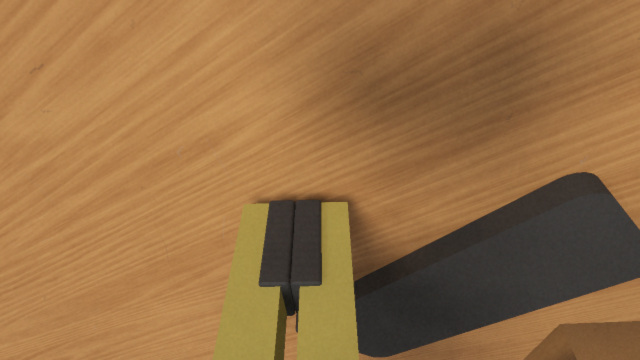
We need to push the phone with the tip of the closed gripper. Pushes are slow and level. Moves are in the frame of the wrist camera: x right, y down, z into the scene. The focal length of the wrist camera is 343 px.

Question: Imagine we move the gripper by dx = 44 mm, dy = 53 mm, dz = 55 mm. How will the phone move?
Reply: It slides, and turns counterclockwise by about 35° (seen from above).
